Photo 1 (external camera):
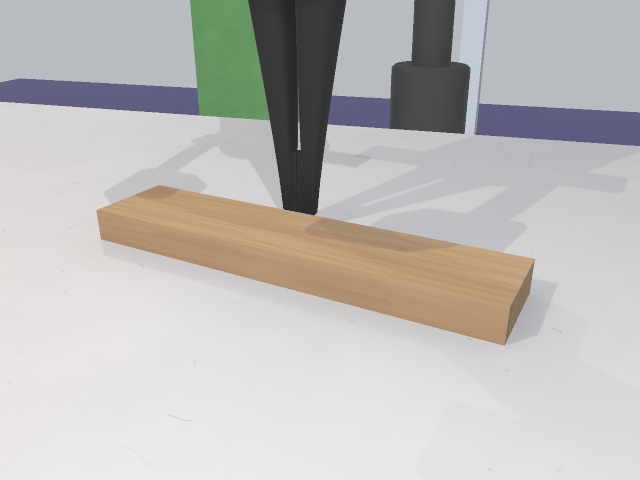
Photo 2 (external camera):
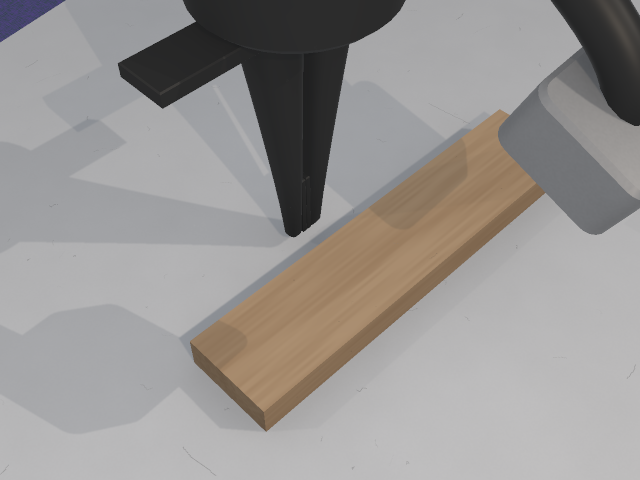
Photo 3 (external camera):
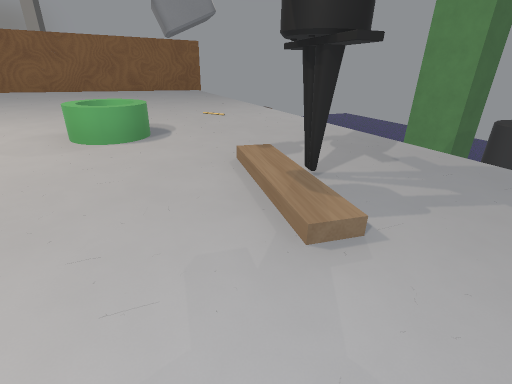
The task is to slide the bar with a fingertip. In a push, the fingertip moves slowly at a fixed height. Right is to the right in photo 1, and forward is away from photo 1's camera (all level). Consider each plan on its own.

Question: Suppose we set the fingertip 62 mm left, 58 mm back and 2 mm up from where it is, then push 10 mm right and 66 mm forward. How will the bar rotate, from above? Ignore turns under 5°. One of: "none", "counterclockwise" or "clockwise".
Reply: clockwise

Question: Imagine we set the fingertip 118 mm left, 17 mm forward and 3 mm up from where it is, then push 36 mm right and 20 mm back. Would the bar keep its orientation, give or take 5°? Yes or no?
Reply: Yes

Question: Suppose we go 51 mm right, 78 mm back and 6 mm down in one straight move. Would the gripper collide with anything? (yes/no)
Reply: yes
